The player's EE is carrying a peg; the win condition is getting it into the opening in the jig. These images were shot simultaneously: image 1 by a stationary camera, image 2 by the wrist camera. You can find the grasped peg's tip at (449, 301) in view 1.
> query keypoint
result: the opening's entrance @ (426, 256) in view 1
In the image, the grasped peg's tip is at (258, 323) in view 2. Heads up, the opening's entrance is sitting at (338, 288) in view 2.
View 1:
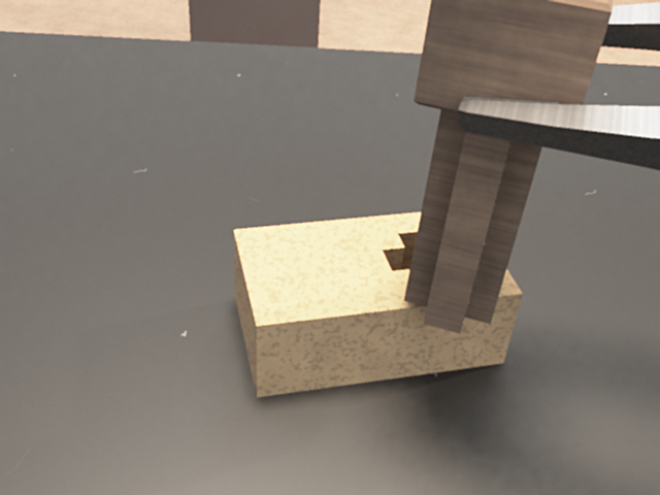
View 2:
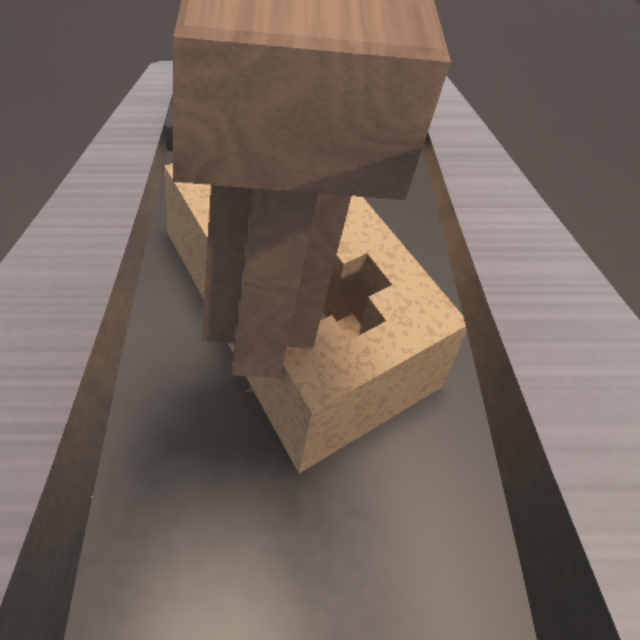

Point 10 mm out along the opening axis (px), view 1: (431, 226)
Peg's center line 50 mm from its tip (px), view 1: (492, 127)
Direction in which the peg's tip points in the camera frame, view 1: [-0.09, 0.79, 0.61]
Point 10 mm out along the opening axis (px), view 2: (344, 260)
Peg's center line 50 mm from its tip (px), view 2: (284, 155)
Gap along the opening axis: 0.001 m
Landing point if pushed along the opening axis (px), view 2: (258, 325)
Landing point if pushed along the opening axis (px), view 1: (449, 303)
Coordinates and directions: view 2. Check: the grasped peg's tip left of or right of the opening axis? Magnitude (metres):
Left, 0.015 m
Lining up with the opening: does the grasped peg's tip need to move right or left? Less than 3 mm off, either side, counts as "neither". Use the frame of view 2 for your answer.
Right
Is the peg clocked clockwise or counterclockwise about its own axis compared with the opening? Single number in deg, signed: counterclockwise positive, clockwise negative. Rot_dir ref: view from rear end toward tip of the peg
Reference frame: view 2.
-31
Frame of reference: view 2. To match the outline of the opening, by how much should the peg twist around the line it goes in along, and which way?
Anticlockwise, 31°.
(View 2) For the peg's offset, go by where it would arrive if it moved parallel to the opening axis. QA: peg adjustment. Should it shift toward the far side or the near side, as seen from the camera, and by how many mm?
Far side, 12 mm
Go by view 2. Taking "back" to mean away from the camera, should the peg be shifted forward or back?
back
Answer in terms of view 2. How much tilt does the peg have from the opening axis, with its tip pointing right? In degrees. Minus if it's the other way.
-2
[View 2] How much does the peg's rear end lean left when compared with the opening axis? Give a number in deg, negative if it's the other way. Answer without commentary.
-2
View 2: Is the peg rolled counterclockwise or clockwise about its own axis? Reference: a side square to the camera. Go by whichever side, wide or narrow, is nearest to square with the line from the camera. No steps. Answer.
Counterclockwise
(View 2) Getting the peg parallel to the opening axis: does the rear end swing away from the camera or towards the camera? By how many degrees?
Away, 1°
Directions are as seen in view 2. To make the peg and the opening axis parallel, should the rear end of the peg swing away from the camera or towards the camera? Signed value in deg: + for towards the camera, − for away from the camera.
-1
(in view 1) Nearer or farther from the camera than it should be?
nearer
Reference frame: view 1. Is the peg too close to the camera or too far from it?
Too close
